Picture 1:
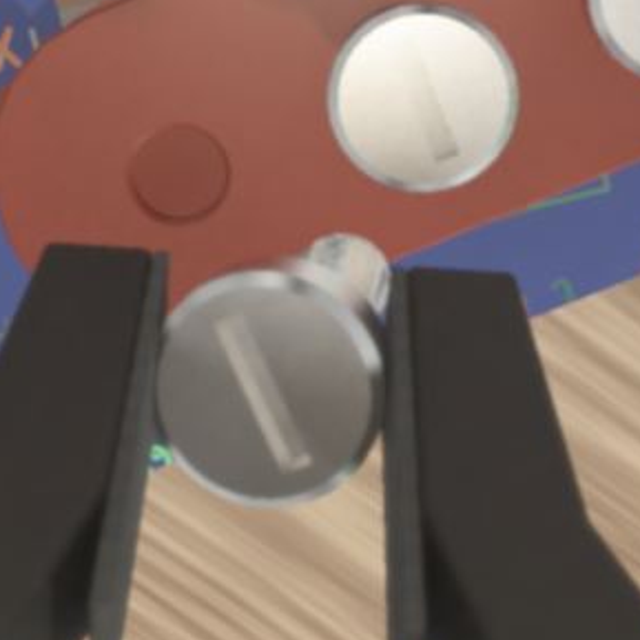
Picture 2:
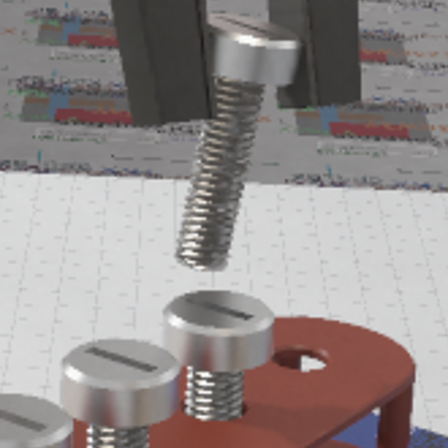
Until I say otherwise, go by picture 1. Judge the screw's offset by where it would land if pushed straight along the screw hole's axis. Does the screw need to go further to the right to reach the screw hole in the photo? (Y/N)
N

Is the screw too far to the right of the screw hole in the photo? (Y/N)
Y

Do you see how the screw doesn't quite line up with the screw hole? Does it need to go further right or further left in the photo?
It needs to go further left.

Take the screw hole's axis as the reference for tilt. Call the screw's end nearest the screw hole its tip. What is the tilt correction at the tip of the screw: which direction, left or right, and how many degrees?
Left, 9.4°

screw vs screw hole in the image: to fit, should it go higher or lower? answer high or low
high

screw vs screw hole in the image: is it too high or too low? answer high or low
low

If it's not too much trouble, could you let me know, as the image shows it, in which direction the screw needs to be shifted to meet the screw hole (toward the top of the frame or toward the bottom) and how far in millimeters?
Toward the top of the frame, 6.0 mm
